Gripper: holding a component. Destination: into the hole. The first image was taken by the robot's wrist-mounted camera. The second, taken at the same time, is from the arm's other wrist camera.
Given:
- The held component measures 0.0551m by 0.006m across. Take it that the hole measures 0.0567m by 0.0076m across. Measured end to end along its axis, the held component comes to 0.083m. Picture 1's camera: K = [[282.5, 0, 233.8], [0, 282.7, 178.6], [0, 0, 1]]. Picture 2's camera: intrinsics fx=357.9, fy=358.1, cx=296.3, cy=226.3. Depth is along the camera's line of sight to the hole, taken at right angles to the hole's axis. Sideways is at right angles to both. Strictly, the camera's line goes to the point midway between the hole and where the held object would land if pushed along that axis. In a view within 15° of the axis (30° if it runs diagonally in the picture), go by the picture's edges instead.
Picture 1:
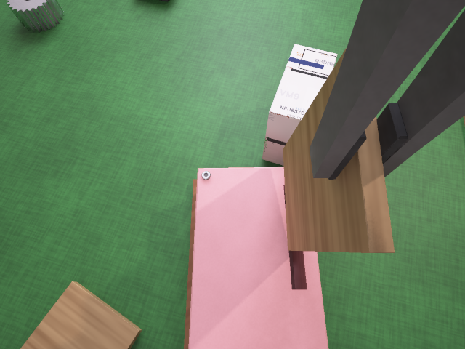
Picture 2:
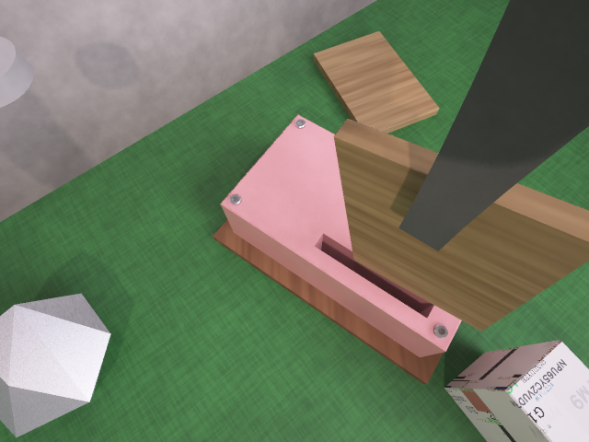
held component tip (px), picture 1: [290, 197]
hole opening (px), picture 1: [294, 233]
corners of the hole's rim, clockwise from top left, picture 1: [283, 185], [296, 185], [307, 289], [291, 289]
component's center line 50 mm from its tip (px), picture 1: [323, 173]
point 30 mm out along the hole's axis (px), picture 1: [306, 218]
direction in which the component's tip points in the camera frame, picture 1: [-0.05, 0.24, 0.97]
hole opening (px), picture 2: [372, 273]
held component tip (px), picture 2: [416, 287]
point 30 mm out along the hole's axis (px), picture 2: [386, 250]
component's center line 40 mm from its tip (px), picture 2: [429, 250]
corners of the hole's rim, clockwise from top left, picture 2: [323, 233], [435, 303], [427, 318], [314, 246]
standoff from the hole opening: 9.2 mm
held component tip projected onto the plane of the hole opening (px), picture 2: [410, 292]
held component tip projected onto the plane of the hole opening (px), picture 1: [288, 203]

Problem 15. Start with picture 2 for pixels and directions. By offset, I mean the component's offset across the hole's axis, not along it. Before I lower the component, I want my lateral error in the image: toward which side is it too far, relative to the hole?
The right.

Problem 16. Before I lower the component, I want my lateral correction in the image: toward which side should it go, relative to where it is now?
The left.

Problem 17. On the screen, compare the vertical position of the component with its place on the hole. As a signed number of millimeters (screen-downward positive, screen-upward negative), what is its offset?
+8.3 mm

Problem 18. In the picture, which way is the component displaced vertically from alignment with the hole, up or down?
Down

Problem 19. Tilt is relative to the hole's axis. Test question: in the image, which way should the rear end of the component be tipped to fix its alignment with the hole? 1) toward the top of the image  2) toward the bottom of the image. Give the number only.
2

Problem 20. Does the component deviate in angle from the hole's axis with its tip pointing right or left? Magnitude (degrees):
right, 10°
